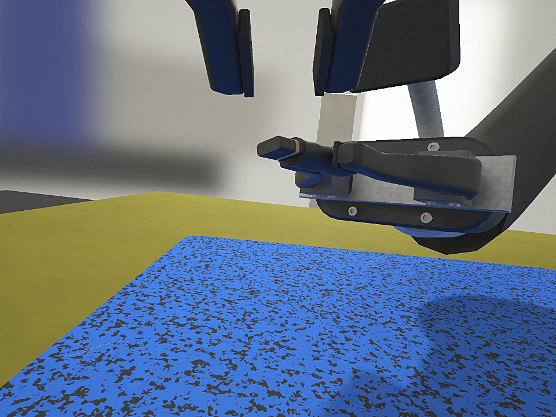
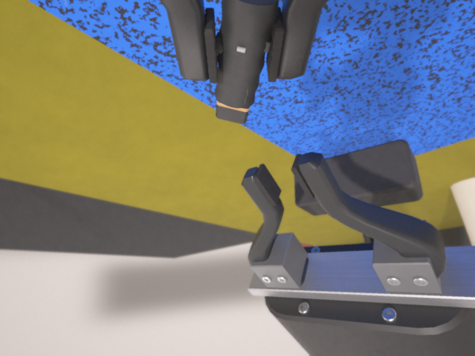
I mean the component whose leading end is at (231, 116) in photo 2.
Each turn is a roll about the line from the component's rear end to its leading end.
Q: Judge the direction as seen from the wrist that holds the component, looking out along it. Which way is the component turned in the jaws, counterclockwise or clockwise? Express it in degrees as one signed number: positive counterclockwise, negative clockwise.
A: -12

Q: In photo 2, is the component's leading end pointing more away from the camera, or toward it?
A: away

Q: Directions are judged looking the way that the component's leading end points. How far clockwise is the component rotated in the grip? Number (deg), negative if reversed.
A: +12
